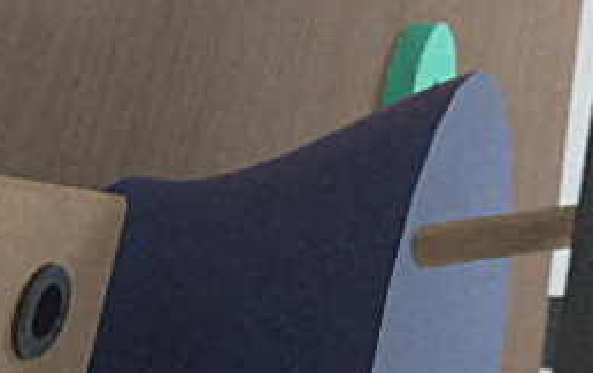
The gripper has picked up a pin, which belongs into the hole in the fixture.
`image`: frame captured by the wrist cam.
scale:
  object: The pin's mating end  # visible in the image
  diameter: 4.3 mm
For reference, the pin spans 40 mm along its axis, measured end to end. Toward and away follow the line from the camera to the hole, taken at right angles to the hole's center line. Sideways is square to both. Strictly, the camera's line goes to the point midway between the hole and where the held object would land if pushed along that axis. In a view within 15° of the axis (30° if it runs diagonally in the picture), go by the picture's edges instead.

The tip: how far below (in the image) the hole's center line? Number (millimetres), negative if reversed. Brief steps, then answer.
Tip at [416, 247], hole at [48, 311]
Gap along the axis ≈ 36.3 mm
Pushed straight in, it lands at [89, 219]
Its miss has a component of 97.3 px toward the top of the picture
Scale that way ≈ 10.59 px/mm
Offset = 97.3 / 10.59 = 9.2 mm
So: -9.2
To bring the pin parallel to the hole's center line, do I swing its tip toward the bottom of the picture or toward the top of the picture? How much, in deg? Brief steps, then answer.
Tip at [416, 247]
10 mm back along its center line: [505, 235]
If it were straight, that would be at [509, 255]
The difference has a component of 19.0 px toward the top of the picture
At about 10.27 px/mm, that's 19.0 / 10.27 = 1.9 mm
Its tail end leans asin(1.9 / 10) = 11° that way, so its tip points toward the bottom of the picture
So: 11° up
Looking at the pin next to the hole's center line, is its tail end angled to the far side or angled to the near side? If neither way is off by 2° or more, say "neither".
near side
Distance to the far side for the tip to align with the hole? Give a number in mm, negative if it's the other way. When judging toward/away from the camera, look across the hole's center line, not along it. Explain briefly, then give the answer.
Tip at [416, 247], hole at [48, 311]
Gap along the axis ≈ 36.3 mm
Pushed straight in, it lands at [89, 219]
Its miss has a component of 15.6 px to the far side
Scale that way ≈ 4.61 px/mm
Offset = 15.6 / 4.61 = 3.4 mm
So: -3.4
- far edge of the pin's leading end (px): [423, 248]
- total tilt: 16°
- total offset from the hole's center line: 9.8 mm
